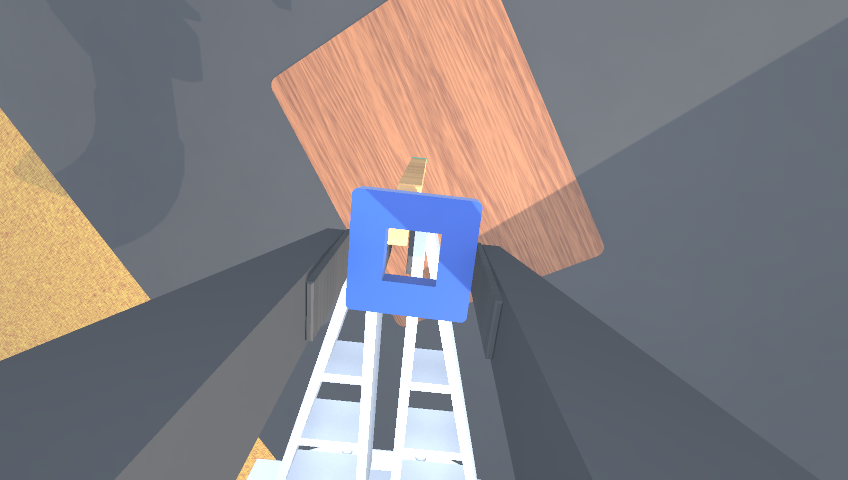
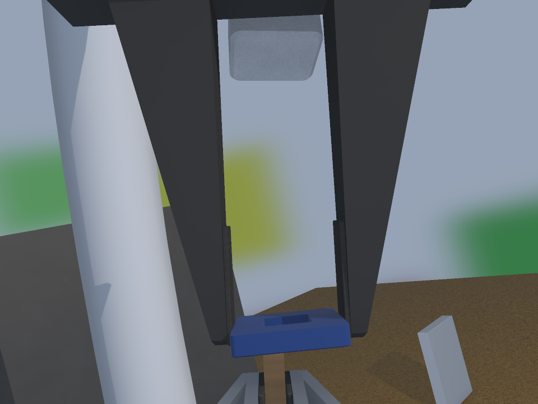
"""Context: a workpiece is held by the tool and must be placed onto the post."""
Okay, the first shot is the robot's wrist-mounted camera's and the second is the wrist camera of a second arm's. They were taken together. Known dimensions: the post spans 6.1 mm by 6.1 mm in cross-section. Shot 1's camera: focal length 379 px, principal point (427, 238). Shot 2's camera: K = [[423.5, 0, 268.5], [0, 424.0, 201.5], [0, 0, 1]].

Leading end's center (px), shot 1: (413, 251)
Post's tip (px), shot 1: (396, 234)
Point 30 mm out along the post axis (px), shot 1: (381, 281)
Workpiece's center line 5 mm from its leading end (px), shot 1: (411, 257)
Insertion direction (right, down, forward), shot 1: [0.02, -0.30, 0.95]
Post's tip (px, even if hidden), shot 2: (272, 342)
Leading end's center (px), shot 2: (288, 339)
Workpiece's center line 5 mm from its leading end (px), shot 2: (287, 322)
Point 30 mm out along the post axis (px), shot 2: (267, 243)
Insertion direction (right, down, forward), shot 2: [0.05, 1.00, -0.04]
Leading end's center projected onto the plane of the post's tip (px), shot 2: (289, 345)
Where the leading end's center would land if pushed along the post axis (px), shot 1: (413, 249)
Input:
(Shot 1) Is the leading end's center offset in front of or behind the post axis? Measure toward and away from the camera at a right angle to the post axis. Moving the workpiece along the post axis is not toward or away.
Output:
Behind
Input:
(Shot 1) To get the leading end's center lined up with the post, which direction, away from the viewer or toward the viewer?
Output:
Toward
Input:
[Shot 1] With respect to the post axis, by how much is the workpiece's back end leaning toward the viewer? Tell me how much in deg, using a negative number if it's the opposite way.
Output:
4
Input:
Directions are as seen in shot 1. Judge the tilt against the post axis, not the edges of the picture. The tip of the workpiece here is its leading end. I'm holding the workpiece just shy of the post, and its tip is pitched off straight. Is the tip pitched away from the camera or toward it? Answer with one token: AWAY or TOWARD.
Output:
AWAY
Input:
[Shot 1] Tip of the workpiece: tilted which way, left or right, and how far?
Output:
3° to the right
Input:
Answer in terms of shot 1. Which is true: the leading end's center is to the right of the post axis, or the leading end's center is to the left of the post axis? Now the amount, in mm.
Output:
5.2 mm right
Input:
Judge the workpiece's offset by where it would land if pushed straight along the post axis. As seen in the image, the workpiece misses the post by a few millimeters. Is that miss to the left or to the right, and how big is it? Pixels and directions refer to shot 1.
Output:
To the right, 5.2 mm
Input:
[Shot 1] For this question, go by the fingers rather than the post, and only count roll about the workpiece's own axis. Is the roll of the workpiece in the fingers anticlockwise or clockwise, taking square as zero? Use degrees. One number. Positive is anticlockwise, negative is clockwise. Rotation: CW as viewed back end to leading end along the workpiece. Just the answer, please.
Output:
0
